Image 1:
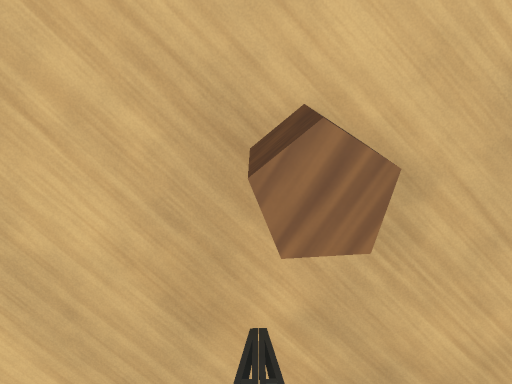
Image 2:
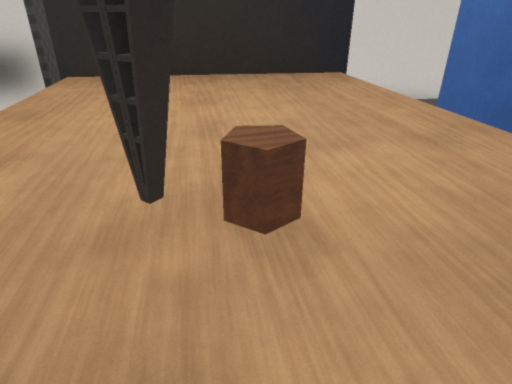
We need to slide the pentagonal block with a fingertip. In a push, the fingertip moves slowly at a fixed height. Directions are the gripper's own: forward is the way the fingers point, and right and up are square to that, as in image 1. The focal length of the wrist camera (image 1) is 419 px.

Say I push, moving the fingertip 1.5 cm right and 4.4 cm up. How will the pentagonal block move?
It slides along with almost no turn.

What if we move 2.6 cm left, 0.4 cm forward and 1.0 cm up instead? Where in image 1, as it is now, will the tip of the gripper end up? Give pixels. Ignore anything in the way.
(182, 306)

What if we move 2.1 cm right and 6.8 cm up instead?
(324, 144)

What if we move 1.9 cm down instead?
(258, 381)

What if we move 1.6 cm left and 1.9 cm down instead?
(215, 383)
